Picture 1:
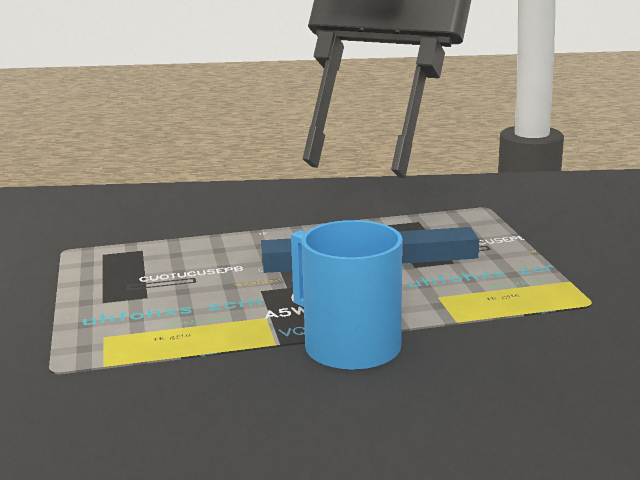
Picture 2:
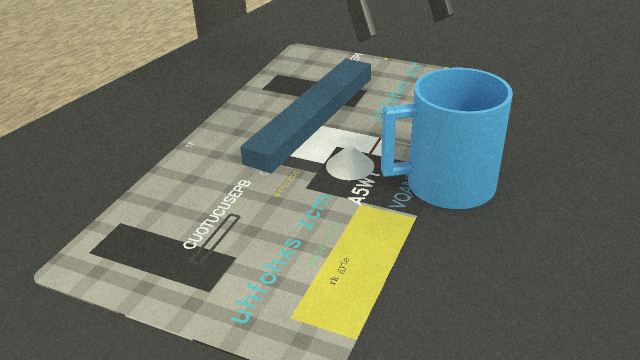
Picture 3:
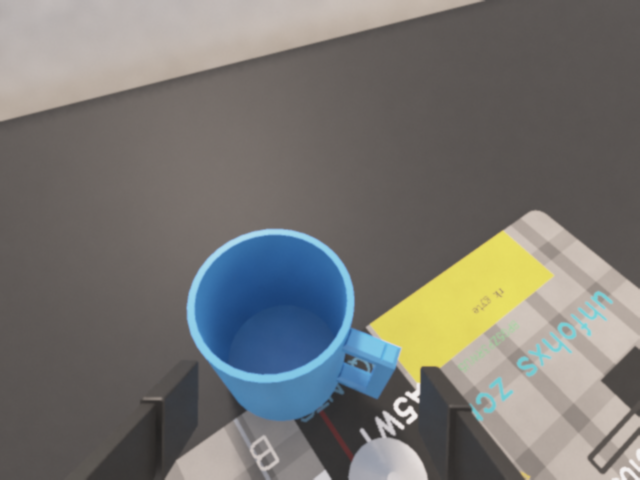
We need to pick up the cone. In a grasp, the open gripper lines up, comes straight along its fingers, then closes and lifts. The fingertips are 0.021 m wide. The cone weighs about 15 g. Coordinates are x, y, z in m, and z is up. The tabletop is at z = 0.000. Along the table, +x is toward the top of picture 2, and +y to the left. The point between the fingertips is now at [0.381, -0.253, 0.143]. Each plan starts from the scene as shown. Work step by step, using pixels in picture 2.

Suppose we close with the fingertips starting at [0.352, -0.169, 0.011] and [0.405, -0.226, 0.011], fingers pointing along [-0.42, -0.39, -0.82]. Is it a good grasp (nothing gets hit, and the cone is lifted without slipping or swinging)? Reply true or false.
Open fingertips: [317, 169] and [372, 139]
Their height above the table: 0.011 m
Way in: clear.
The fingers overlap it by 0.007 m from their tips.
They meet a corner or a slope.
That's too steep for friction to hold.
Answer: false

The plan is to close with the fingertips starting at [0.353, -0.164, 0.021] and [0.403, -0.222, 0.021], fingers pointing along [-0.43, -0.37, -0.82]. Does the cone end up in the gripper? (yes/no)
Open fingertips: [311, 161] and [368, 132]
Their height above the table: 0.021 m
Way in: clear.
Between the pads: nothing. They close 0.002 m short of it.
Answer: no

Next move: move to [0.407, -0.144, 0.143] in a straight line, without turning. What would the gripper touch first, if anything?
Path of the gripper's tip: [407, 28] to [286, 20]
Height above the table: 0.143 m to 0.143 m
Nothing is in the way.
Answer: Nothing
